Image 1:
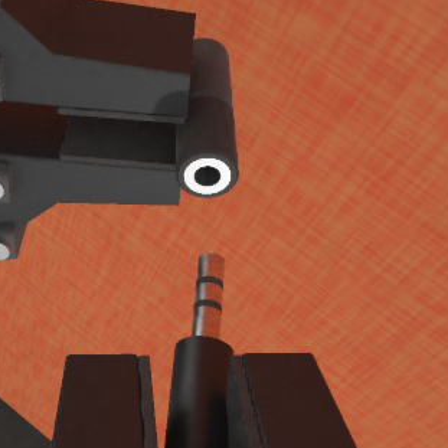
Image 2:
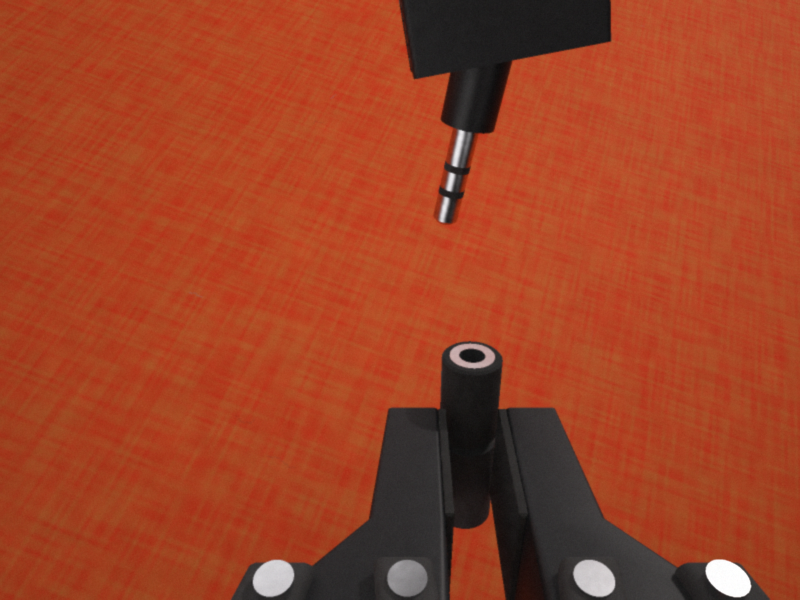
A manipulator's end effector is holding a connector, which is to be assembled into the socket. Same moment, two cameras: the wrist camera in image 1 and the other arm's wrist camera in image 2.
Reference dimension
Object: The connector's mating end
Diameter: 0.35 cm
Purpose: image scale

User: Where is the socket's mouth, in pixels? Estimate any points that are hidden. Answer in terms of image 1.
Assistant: (207, 176)
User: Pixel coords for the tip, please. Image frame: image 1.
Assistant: (211, 257)
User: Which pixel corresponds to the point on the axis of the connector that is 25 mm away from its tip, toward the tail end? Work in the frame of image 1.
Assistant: (197, 436)
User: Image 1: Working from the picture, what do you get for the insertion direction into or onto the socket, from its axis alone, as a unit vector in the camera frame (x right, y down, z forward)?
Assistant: [0.09, -0.64, 0.76]
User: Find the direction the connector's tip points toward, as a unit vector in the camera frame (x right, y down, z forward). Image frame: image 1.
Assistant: [0.17, -0.76, 0.63]
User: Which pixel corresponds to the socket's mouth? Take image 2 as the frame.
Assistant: (472, 355)
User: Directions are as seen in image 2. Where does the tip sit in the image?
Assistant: (444, 221)
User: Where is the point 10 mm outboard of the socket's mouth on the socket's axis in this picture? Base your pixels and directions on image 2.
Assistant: (475, 300)
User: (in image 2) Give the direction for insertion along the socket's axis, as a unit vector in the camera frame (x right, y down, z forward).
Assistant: [0.00, 0.89, 0.46]
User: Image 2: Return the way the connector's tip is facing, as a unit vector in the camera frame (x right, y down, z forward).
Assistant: [-0.18, 0.83, 0.53]
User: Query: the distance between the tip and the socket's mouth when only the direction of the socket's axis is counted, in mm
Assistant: 23.0 mm
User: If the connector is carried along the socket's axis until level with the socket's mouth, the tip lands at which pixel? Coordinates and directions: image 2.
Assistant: (440, 357)
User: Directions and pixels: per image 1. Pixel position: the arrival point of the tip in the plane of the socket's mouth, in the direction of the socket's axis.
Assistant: (207, 149)
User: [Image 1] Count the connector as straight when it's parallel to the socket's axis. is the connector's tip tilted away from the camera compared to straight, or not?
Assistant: no
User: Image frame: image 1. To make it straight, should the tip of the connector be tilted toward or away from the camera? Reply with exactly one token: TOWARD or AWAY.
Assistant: AWAY
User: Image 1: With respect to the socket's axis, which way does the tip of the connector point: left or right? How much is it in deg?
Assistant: Right, 6°
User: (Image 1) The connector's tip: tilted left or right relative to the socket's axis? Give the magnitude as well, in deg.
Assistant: Right, 6°
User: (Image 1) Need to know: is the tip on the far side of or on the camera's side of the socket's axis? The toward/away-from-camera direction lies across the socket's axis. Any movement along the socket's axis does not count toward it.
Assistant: Camera's side
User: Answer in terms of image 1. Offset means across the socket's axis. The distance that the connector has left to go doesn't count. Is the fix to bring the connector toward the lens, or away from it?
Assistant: Away from the lens, 5.2 mm.
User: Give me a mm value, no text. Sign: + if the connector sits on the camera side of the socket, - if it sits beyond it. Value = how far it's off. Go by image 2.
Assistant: 0.9
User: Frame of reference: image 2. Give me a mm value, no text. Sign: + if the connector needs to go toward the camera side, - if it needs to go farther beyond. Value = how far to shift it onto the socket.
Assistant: -0.9
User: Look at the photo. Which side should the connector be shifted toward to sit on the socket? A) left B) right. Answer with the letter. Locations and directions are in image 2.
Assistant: B
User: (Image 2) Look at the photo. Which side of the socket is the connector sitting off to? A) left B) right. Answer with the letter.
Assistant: A
